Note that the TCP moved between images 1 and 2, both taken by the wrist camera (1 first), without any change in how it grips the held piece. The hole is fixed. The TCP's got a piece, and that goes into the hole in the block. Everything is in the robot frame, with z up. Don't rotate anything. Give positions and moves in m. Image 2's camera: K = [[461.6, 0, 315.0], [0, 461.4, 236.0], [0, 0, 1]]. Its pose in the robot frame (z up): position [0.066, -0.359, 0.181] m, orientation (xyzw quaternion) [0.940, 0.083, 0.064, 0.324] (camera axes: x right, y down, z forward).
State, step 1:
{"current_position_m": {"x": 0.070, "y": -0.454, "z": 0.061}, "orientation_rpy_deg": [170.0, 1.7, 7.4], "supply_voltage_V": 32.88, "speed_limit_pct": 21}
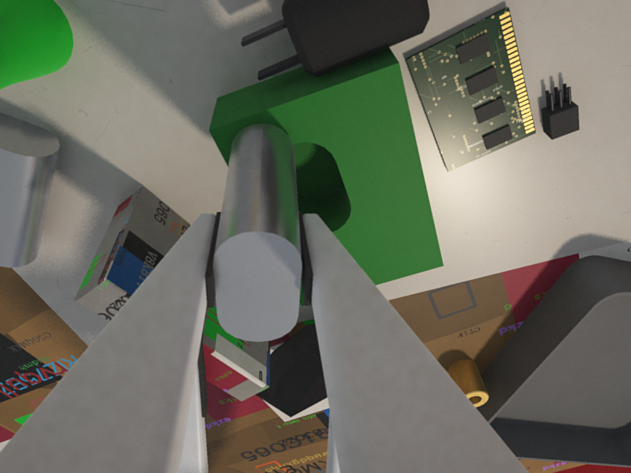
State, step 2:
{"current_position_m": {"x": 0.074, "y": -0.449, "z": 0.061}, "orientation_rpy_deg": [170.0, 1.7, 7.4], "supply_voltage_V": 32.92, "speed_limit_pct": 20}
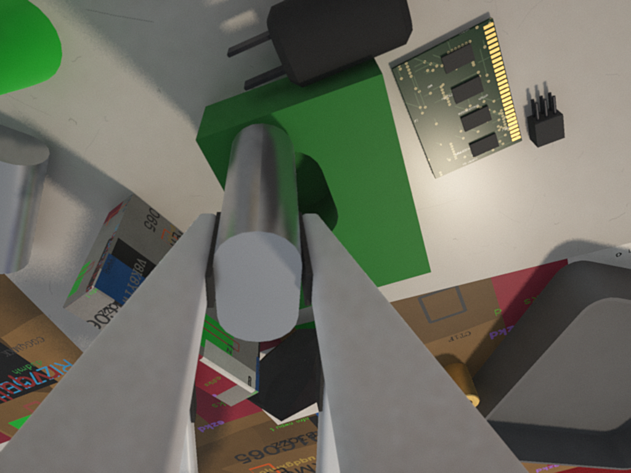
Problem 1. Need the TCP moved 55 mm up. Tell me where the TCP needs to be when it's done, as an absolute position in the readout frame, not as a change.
{"x": 0.074, "y": -0.449, "z": 0.116}

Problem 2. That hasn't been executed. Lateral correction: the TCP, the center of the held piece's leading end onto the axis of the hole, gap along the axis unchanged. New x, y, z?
{"x": 0.090, "y": -0.459, "z": 0.061}

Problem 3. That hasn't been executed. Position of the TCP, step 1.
{"x": 0.070, "y": -0.454, "z": 0.061}

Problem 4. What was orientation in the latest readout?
[170.0, 1.7, 7.4]
